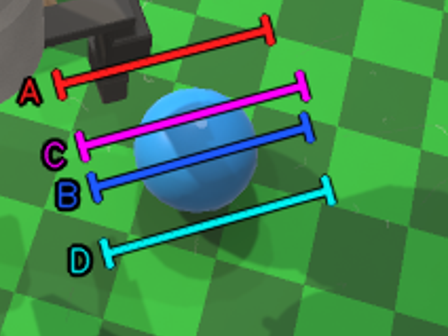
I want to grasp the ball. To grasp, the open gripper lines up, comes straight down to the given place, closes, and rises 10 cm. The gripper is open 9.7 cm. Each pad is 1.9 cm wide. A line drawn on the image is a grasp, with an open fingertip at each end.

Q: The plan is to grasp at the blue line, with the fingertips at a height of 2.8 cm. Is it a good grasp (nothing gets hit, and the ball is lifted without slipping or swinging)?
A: Yes.
